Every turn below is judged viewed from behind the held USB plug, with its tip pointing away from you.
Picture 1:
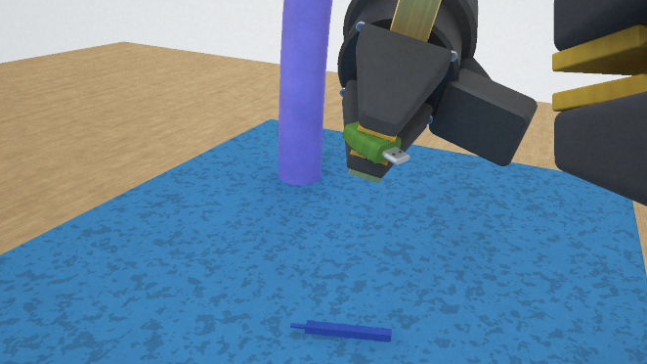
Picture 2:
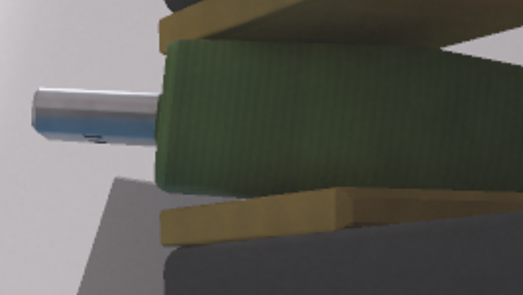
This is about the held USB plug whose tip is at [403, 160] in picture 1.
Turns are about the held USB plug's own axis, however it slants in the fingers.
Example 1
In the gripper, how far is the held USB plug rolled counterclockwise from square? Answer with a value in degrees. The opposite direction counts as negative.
2.8
